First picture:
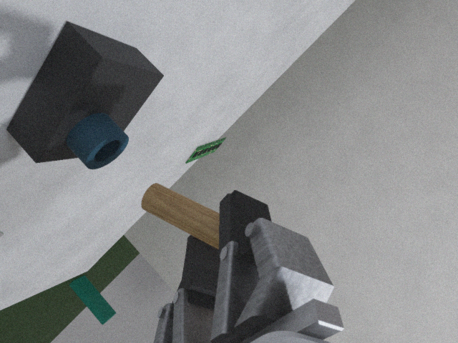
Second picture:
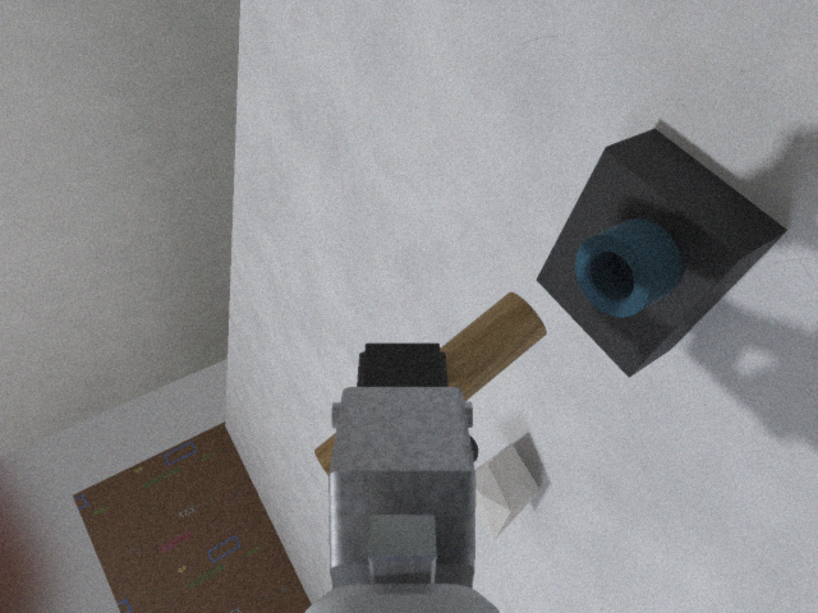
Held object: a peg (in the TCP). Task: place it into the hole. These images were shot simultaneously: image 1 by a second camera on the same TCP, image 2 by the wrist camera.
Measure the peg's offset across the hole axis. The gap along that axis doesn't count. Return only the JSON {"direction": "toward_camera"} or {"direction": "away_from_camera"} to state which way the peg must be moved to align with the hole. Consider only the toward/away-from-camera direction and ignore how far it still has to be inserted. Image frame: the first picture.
{"direction": "toward_camera"}
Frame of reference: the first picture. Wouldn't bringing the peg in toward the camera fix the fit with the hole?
Yes
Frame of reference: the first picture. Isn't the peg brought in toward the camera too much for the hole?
No
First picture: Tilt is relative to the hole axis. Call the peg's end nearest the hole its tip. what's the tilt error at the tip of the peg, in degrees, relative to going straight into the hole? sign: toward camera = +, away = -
-15.7°
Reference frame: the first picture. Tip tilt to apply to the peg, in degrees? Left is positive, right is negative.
-17.6°
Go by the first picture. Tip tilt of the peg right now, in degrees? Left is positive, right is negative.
+17.6°
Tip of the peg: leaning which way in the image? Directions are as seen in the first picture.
Left
